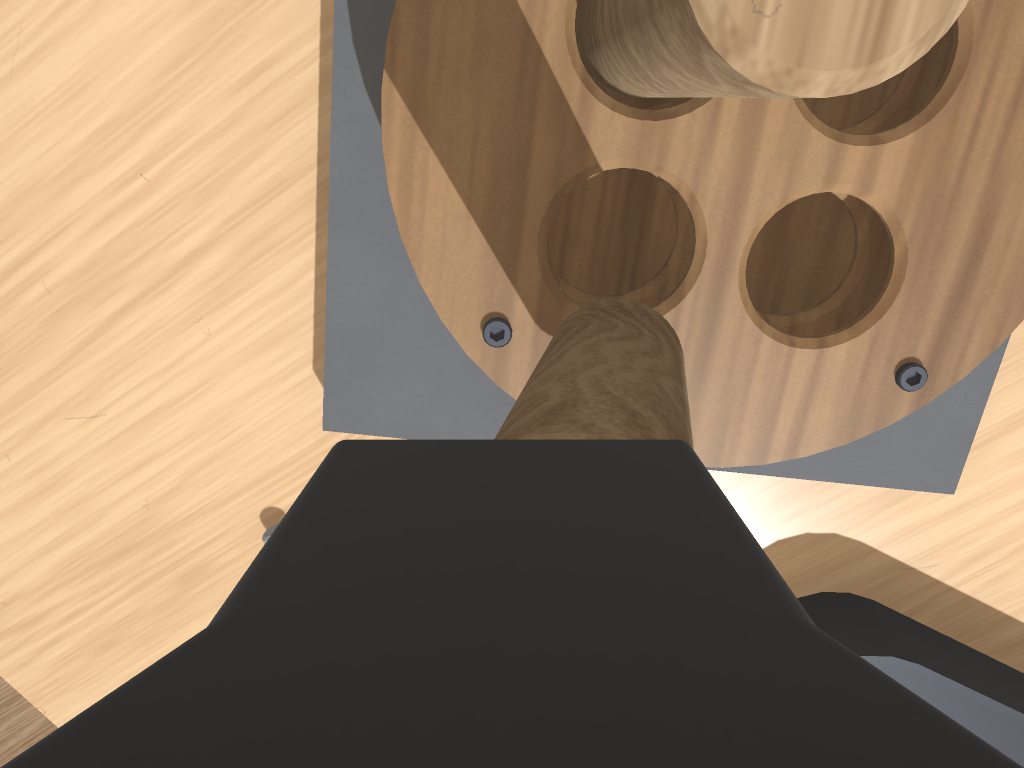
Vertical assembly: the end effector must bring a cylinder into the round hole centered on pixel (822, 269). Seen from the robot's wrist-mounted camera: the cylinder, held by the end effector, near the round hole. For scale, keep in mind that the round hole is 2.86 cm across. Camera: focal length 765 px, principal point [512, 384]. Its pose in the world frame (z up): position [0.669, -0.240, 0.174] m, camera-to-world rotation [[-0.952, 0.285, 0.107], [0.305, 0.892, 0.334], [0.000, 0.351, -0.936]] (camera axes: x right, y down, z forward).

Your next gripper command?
Tilt the cylinder's tail end 11° right and 3° down in the image, pivoting on its leading end. Move the cylinder 41 mm right and 14 mm up in the image. Then guide it straight in.

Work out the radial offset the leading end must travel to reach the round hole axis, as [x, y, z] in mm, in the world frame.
[-43.1, -1.3, 0.0]

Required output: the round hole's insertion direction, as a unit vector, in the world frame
[0.00, 0.00, -1.00]

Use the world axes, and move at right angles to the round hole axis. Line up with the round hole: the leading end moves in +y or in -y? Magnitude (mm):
-y, 1 mm

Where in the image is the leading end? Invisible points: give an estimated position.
[615, 362]

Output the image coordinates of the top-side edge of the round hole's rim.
[833, 193]

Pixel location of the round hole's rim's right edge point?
[897, 269]

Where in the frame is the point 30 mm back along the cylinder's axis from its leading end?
[604, 415]

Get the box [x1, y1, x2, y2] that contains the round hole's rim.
[748, 193, 897, 340]

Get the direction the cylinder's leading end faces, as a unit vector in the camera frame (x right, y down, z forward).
[0.18, -0.29, 0.94]

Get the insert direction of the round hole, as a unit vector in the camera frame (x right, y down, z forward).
[0.00, -0.35, 0.94]

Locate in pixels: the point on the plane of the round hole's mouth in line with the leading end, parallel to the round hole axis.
[607, 341]
